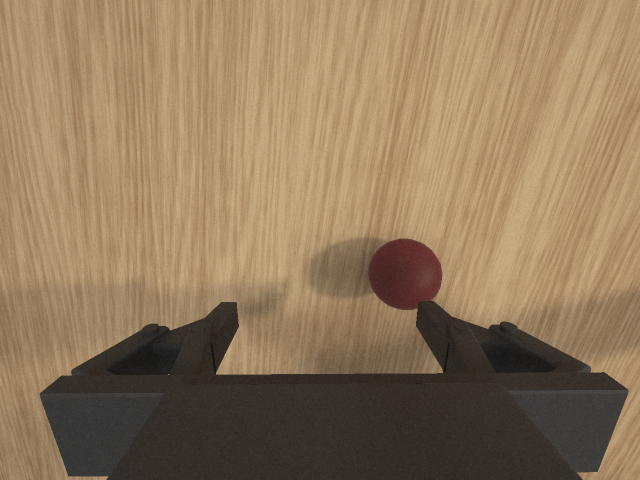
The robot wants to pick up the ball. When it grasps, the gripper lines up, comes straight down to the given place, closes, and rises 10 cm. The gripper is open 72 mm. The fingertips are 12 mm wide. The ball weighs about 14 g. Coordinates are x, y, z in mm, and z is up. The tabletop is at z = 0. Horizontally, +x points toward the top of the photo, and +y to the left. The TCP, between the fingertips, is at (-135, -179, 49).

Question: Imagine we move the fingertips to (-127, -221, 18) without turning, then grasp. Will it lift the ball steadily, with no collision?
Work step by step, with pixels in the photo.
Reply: Open fingertips: (337, 267) and (478, 267)
Their height above the table: 18 mm
Way in: clear.
The fingers overlap it by 18 mm from their tips.
Width at the pads: 35 mm
Once gripped, the pads press on it head-on.
Weight: about 14 g
Center of mass: (403, 273), 3 mm horizontally from the middle of where it's gripped
The pads can hold that.
Answer: Yes

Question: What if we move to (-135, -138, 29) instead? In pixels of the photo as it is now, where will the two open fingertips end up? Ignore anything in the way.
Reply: (162, 291) and (314, 290)

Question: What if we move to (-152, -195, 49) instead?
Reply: (279, 350) and (450, 349)

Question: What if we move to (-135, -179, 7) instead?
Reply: (259, 273) and (389, 272)

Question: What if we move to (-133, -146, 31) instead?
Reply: (175, 290) and (331, 289)

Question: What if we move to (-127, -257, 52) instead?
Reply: (436, 298) and (621, 297)

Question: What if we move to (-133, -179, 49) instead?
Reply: (237, 311) and (417, 311)

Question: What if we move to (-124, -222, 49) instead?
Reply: (344, 290) and (527, 290)

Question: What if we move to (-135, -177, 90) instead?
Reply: (182, 401) and (465, 400)
